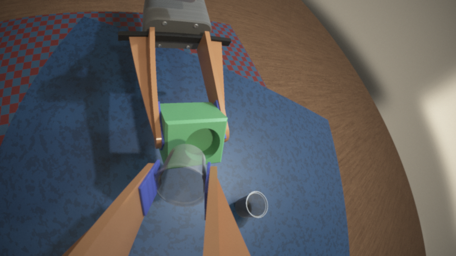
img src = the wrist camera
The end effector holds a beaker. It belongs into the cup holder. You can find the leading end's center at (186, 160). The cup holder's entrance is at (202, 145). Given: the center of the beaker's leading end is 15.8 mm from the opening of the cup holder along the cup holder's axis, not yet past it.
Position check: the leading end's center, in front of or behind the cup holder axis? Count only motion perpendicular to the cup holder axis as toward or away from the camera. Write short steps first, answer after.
Leading end at (186, 160), cup holder at (202, 145)
Gap along the axis ≈ 15.8 mm
Pushed straight in, it lands at (181, 148)
Its miss has a component of 7.3 px toward the viewer
Scale that way ≈ 1.03 px/mm
Offset = 7.3 / 1.03 = 7.1 mm
So: in front
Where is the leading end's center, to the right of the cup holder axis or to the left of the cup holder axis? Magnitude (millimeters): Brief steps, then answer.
Leading end at (186, 160), cup holder at (202, 145)
Gap along the axis ≈ 15.8 mm
Pushed straight in, it lands at (181, 148)
Its miss has a component of 20.3 px to the left
Scale that way ≈ 1.26 px/mm
Offset = 20.3 / 1.26 = 16.1 mm
So: left, 16.1 mm
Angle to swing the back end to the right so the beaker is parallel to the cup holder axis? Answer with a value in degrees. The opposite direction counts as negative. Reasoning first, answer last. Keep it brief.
Leading end at (186, 160)
20 mm back along its center line: (182, 177)
If it were straight, that would be at (195, 177)
The difference has a component of 10.9 px to the left
At about 1.54 px/mm, that's 10.9 / 1.54 = 7.1 mm
Its back end leans asin(7.1 / 20) = 21° that way, so its leading end points to the right
So: 21
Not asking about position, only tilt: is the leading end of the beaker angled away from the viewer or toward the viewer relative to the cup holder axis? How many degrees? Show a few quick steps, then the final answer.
Leading end at (186, 160)
20 mm back along its center line: (182, 177)
If it were straight, that would be at (195, 177)
The difference has a component of 4.1 px toward the viewer
At about 1.15 px/mm, that's 4.1 / 1.15 = 3.6 mm
Its back end leans asin(3.6 / 20) = 10° that way, so its leading end points away from the viewer
So: away, 10°
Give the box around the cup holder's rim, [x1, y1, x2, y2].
[184, 128, 220, 160]
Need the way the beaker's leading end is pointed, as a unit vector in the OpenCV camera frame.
[-0.04, -0.44, 0.90]
